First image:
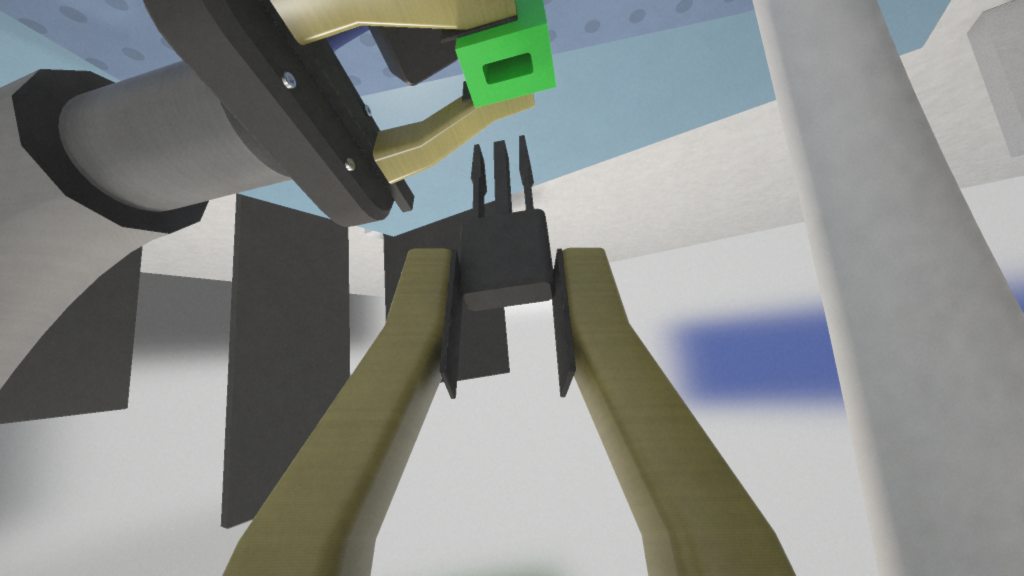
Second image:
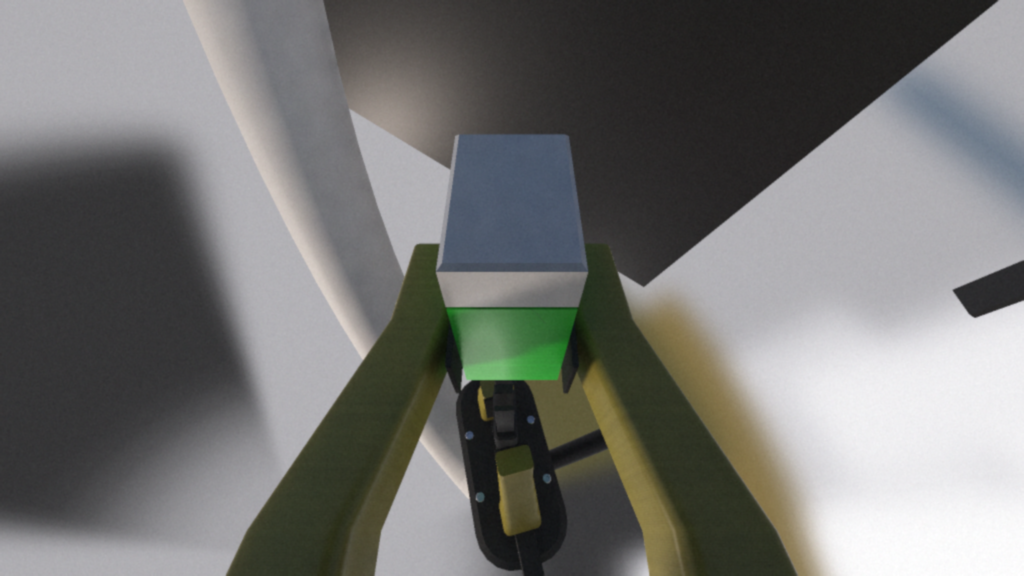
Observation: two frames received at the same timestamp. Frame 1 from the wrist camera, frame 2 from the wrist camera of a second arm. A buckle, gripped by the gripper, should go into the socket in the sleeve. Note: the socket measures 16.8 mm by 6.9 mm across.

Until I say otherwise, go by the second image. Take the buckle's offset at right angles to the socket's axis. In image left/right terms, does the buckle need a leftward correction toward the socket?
No

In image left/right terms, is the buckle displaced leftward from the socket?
Yes

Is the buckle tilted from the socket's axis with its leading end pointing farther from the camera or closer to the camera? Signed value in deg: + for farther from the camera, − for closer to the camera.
-1

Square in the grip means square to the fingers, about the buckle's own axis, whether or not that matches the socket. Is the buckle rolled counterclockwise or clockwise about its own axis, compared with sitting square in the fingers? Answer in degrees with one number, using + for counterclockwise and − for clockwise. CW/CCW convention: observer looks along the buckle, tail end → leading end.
11

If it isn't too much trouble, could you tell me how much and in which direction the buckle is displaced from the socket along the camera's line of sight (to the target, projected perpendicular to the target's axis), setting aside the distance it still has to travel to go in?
3.5 mm toward the camera

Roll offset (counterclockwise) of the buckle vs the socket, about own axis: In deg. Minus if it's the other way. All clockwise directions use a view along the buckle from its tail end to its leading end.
-3
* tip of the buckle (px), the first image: (501, 149)
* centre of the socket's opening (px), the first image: (508, 69)
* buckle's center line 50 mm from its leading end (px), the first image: (507, 294)
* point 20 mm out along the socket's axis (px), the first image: (509, 101)
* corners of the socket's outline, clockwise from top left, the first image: (481, 65), (530, 51), (534, 72), (487, 85)
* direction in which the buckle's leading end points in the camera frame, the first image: [-0.04, -0.82, 0.56]
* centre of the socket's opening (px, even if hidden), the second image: (512, 320)
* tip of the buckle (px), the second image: (503, 388)
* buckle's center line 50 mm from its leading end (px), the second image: (505, 424)
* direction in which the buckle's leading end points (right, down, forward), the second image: [0.00, -0.55, -0.84]
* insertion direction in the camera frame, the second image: [0.00, -0.56, -0.83]
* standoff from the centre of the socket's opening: 39.0 mm
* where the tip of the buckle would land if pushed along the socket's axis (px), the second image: (500, 334)
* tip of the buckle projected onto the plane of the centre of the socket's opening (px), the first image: (500, 79)
